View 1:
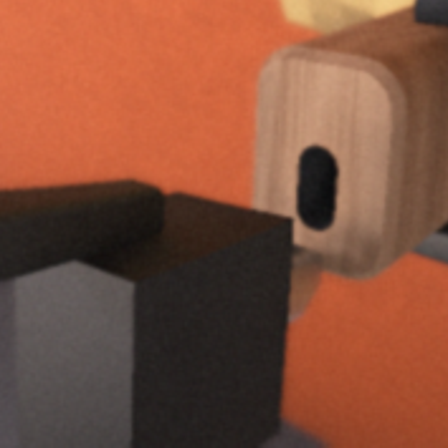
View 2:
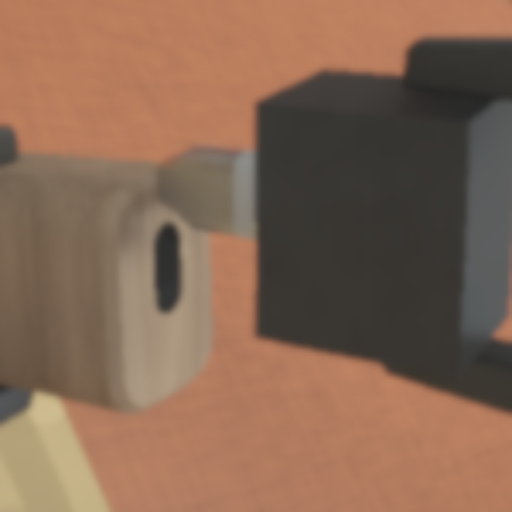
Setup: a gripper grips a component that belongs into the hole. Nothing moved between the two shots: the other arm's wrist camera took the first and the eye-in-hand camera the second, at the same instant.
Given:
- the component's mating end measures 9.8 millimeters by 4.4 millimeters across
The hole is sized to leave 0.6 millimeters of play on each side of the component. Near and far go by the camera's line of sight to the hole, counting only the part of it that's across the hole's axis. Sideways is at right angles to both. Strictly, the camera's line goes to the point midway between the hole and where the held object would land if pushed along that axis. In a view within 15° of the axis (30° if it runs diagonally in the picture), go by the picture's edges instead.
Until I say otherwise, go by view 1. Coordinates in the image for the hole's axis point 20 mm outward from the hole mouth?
[205, 247]
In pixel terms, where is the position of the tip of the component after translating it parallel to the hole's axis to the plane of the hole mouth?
[315, 268]
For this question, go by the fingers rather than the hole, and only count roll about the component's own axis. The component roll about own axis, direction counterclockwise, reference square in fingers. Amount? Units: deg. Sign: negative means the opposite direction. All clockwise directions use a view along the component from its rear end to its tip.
+3
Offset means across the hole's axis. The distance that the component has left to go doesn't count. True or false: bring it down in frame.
False
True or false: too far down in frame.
True
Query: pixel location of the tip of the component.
[314, 269]
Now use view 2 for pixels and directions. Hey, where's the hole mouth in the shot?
[168, 268]
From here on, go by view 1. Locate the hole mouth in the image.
[316, 188]
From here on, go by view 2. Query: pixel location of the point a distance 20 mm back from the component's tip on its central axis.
[324, 206]
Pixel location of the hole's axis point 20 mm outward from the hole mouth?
[326, 286]
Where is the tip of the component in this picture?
[162, 181]
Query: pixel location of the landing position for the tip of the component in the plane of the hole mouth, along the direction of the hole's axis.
[160, 181]
